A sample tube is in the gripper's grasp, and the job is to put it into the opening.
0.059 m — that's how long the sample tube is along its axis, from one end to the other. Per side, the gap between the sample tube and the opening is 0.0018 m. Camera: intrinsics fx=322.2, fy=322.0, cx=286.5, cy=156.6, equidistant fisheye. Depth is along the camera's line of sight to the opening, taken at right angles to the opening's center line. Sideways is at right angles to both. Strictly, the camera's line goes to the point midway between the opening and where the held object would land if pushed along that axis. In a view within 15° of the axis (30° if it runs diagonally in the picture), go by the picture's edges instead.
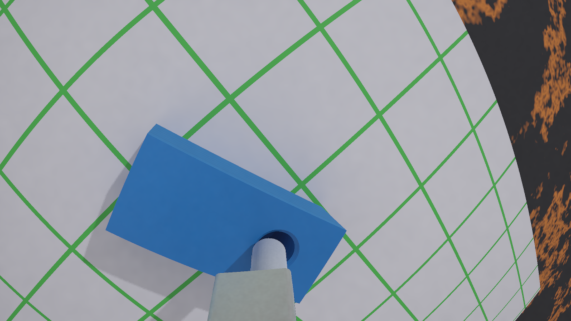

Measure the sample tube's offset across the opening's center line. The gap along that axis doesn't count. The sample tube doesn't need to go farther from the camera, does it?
Yes, it does.

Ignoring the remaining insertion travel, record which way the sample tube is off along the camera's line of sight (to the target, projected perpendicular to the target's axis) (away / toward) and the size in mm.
Toward, 3.0 mm

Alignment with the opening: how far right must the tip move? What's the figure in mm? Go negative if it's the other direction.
2.4

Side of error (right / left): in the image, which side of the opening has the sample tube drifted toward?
Left
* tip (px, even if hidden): (268, 251)
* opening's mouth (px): (276, 251)
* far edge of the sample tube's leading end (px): (274, 262)
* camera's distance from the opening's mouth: 12.5 cm
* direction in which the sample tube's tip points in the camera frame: [-0.05, -0.25, 0.97]
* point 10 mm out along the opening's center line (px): (283, 264)
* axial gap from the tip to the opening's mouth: 2.4 mm
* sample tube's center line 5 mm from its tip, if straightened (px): (272, 258)
